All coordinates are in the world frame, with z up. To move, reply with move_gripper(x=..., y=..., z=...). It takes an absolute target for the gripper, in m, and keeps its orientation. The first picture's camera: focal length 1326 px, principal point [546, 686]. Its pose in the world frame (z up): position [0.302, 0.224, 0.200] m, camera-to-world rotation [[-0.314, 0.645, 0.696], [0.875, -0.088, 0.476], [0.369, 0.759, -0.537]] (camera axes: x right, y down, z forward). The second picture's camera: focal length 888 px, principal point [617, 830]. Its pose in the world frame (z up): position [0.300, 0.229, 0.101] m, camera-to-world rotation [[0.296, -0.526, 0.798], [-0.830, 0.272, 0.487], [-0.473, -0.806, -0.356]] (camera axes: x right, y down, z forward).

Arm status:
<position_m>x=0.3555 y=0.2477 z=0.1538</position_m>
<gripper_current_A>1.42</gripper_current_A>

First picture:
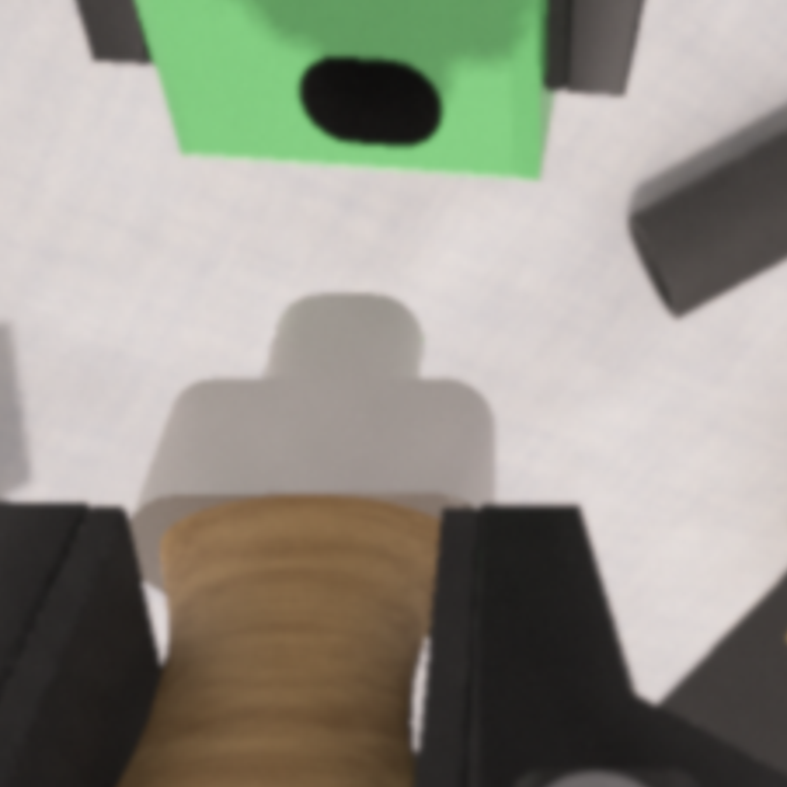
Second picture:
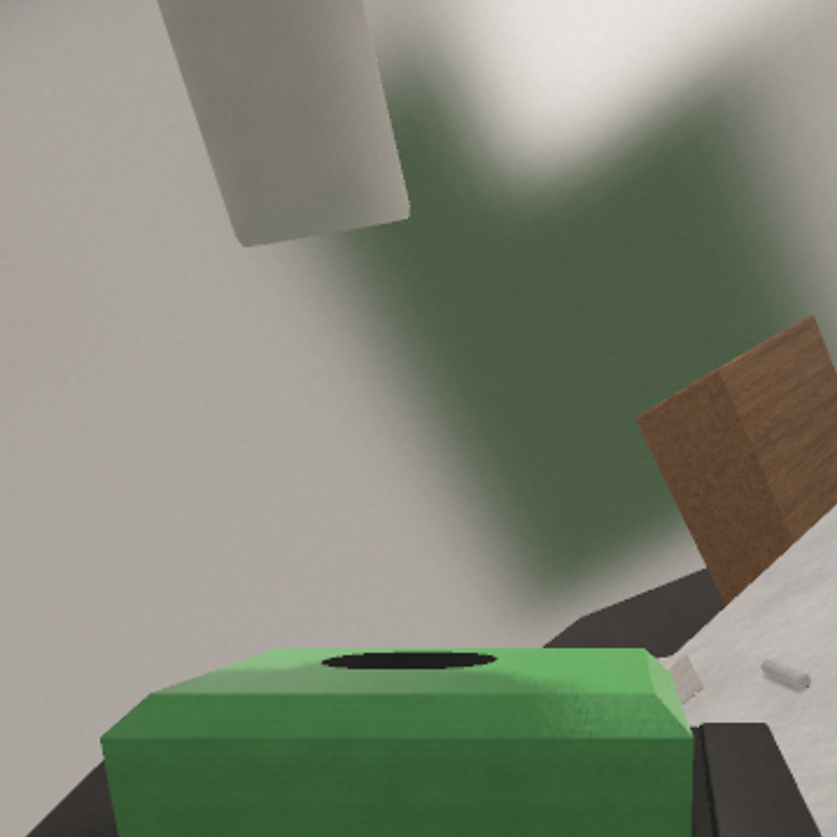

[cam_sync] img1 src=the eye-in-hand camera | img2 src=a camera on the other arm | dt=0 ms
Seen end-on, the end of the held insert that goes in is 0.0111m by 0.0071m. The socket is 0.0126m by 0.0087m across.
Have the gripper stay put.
move_gripper(x=0.3555, y=0.2477, z=0.1538)
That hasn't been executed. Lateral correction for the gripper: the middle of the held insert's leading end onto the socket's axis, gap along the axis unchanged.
move_gripper(x=0.3563, y=0.2448, z=0.1522)
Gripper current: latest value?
1.42 A
